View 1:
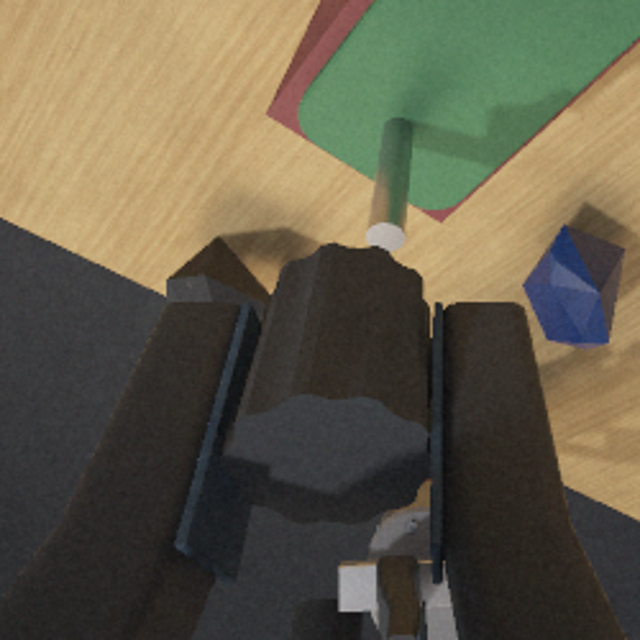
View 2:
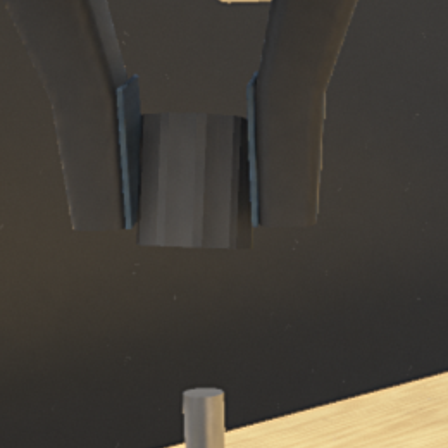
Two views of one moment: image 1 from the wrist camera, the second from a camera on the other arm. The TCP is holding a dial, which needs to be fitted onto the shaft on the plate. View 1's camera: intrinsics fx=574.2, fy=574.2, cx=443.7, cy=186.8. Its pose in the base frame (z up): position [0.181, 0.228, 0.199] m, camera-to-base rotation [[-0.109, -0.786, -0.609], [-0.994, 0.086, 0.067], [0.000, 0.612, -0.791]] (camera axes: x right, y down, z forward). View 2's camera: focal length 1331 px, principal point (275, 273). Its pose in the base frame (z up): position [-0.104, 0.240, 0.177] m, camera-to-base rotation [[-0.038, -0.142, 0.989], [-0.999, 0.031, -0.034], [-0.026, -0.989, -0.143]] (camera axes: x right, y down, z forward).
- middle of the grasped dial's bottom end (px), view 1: (350, 306)
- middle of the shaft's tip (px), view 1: (385, 237)
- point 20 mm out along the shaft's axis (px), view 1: (374, 332)
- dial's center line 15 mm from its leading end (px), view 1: (338, 403)
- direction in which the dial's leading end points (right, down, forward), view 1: [-0.06, -0.51, 0.86]
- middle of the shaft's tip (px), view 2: (203, 392)
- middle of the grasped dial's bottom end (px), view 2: (194, 247)
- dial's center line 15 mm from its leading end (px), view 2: (197, 160)
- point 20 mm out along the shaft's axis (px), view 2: (199, 275)
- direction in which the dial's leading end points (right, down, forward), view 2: [-0.04, 1.00, 0.02]
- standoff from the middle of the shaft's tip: 23.5 mm
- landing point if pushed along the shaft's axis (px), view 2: (198, 379)
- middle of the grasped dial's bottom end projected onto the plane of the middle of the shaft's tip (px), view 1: (369, 193)
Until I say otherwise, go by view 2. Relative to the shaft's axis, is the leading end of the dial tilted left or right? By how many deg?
4° left
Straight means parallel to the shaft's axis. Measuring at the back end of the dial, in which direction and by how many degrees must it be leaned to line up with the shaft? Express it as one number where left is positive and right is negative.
+4°
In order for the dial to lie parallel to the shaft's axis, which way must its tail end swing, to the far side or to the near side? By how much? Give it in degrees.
7° to the near side
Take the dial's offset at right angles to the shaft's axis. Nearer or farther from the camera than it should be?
farther
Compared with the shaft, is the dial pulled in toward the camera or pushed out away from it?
Pushed out
